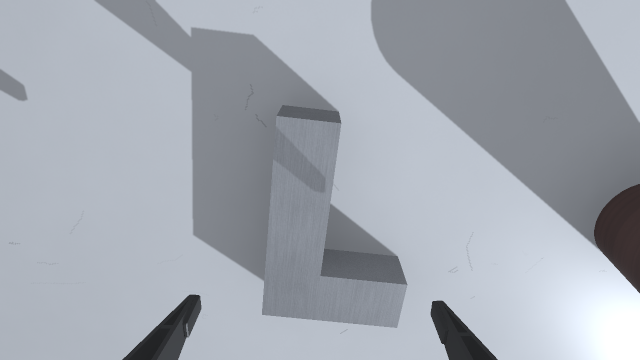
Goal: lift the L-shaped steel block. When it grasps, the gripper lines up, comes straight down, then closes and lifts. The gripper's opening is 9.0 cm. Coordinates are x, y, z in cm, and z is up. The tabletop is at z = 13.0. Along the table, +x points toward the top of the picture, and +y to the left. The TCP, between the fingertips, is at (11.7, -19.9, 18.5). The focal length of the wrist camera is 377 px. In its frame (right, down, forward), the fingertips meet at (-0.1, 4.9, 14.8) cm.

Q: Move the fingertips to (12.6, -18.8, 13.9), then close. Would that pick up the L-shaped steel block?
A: Yes.

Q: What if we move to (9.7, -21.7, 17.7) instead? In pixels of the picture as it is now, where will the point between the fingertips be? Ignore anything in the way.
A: (358, 331)

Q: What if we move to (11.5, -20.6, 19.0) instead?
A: (334, 318)

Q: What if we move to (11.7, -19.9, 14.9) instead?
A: (317, 254)

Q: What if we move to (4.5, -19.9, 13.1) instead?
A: (318, 343)

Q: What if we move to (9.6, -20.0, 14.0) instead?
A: (319, 281)

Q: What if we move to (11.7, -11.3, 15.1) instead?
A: (135, 256)
